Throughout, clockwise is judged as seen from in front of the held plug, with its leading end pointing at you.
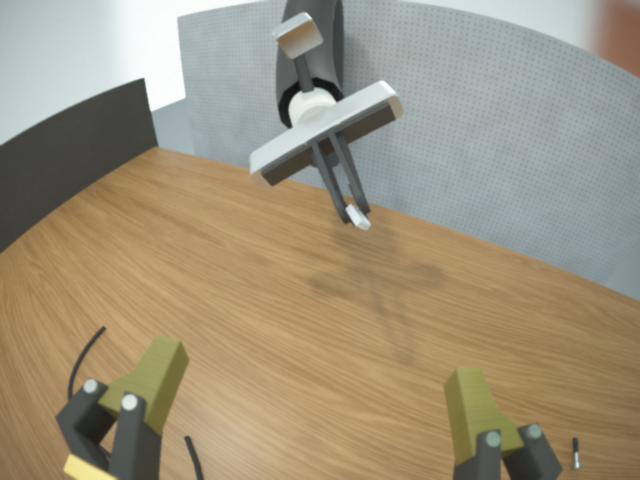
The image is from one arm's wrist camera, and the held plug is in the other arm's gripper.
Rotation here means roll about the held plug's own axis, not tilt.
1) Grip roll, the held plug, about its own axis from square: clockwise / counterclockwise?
Counterclockwise
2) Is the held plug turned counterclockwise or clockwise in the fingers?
Counterclockwise
